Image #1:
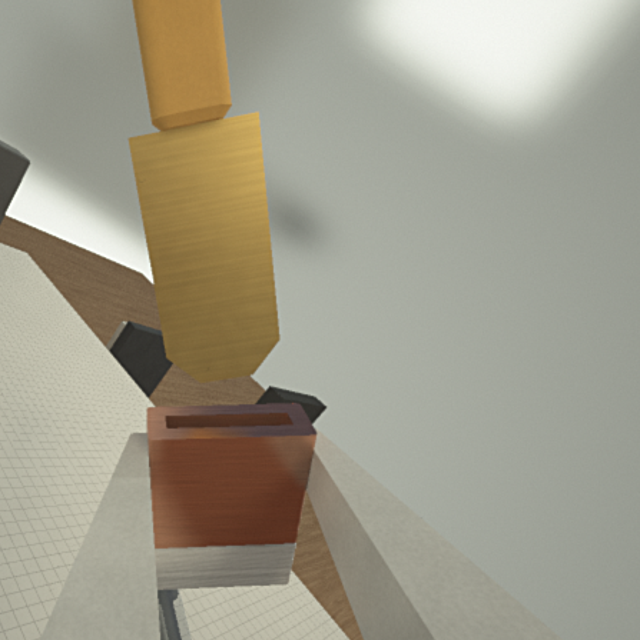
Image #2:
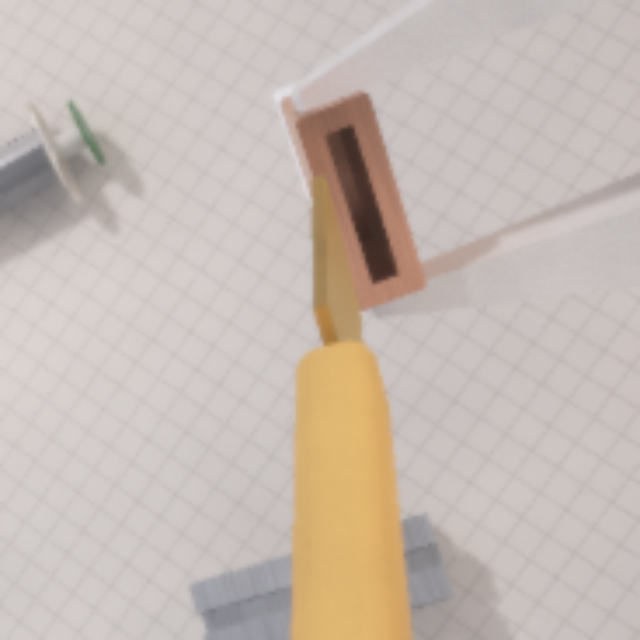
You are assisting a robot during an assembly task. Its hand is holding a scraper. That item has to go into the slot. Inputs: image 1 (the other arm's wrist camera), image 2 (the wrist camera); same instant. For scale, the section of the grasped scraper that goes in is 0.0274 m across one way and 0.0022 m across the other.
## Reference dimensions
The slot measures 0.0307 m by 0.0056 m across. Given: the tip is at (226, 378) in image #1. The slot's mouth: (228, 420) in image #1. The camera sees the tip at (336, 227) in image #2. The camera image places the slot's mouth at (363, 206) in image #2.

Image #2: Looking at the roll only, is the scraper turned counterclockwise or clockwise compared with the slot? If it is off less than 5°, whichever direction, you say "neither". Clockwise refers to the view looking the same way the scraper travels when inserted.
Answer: neither

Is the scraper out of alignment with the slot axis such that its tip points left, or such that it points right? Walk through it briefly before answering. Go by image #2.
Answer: Tip at (336, 227)
50 mm back along its center line: (341, 361)
If it were straight, that would be at (379, 296)
The difference has a component of 31.7 px left
At about 6.58 px/mm, that's 31.7 / 6.58 = 4.8 mm
Its rear end leans asin(4.8 / 50) = 6° that way, so its tip points right
=> Right

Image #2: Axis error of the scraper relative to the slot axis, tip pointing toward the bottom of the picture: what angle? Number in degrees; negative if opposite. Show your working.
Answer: Tip at (336, 227)
50 mm back along its center line: (341, 361)
If it were straight, that would be at (379, 296)
The difference has a component of 67.8 px toward the bottom of the picture
At about 6.37 px/mm, that's 67.8 / 6.37 = 10.6 mm
Its rear end leans asin(10.6 / 50) = 12° that way, so its tip points toward the top of the picture
=> -12

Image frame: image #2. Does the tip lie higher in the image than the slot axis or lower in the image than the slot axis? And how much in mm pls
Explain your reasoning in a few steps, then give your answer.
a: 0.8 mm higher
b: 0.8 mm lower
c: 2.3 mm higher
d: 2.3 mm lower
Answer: Tip at (336, 227), slot at (363, 206)
Gap along the axis ≈ 8.2 mm
Pushed straight in, it lands at (330, 218)
Its miss has a component of 11.9 px toward the bottom of the picture
Scale that way ≈ 5.22 px/mm
Offset = 11.9 / 5.22 = 2.3 mm
=> d
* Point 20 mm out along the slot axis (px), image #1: (234, 345)
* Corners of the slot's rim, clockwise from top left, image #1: (165, 416), (287, 412), (293, 424), (166, 428)
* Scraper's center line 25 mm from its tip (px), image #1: (212, 277)
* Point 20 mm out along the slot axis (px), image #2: (380, 228)
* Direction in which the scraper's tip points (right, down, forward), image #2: [0.09, -0.60, 0.79]
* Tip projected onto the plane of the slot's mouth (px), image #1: (224, 406)
